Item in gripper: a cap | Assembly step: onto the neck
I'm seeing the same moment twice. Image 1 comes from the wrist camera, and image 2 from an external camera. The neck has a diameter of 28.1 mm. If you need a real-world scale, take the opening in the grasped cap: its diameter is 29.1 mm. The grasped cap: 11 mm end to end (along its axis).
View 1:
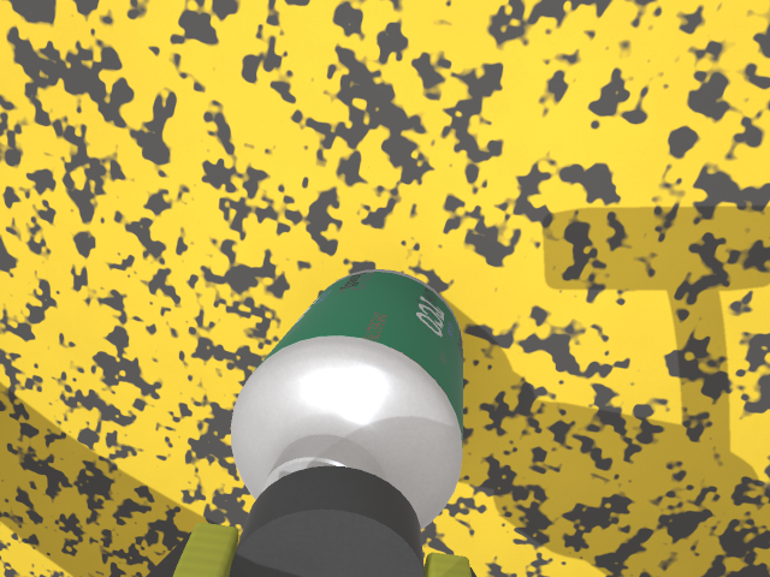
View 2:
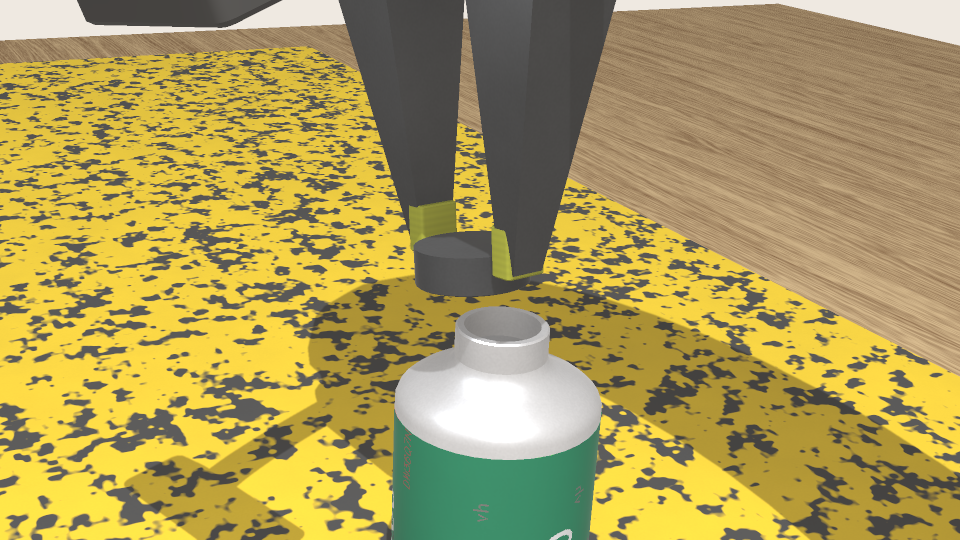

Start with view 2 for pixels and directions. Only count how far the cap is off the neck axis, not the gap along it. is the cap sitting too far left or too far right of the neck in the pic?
too far left
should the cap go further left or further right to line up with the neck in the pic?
further right
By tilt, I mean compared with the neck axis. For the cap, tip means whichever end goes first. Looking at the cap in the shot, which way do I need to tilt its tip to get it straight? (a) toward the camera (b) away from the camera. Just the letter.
b
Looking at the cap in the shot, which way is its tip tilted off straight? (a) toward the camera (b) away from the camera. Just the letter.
a
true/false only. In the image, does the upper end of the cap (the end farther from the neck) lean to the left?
true
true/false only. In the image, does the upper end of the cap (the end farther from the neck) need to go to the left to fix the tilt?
false
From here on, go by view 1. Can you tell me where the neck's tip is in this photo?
(319, 512)
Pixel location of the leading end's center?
(333, 537)
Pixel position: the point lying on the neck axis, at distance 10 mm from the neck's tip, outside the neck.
(306, 547)
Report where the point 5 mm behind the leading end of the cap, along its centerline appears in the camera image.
(331, 559)
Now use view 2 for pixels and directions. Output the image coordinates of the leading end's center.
(473, 281)
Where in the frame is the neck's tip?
(502, 324)
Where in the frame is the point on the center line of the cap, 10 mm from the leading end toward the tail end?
(472, 247)
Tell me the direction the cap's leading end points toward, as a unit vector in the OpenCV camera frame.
[0.03, 0.97, 0.26]
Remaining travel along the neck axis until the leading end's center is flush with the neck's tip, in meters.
0.0135 m
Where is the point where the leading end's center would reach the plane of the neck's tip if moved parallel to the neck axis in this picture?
(471, 323)
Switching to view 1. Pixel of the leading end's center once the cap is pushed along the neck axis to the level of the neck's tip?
(348, 491)
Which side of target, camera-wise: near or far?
Near.
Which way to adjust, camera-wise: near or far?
Far.
